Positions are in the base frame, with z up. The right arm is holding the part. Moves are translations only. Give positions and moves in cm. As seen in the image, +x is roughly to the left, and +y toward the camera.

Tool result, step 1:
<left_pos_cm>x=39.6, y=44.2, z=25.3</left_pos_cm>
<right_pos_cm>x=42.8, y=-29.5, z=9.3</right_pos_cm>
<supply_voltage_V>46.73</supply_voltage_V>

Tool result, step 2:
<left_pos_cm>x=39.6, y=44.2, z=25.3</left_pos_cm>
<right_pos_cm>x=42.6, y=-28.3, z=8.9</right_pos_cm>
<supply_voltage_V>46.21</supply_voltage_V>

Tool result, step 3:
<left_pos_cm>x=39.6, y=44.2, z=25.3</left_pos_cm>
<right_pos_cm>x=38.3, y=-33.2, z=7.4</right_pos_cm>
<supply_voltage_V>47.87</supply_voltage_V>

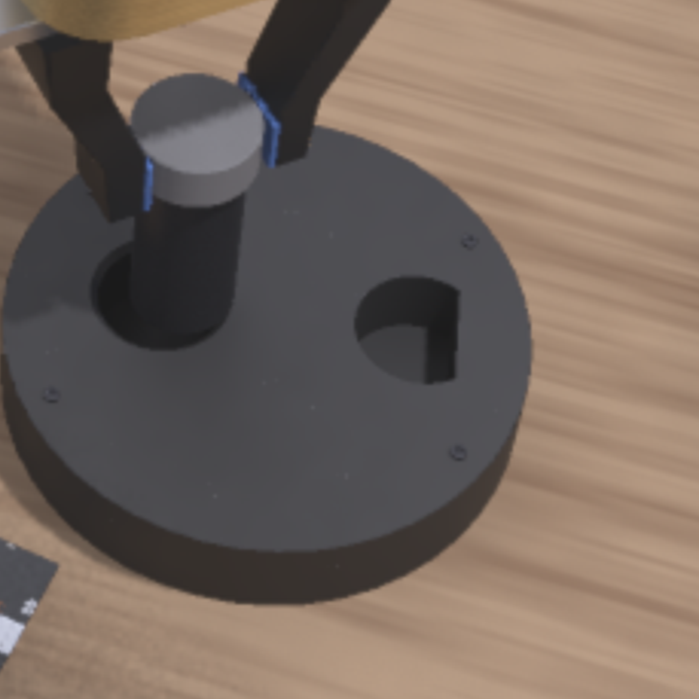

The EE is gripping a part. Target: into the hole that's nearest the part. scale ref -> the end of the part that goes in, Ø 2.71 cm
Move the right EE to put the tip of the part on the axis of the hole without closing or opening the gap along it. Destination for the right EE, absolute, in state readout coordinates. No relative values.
x=38.8, y=-33.2, z=7.4
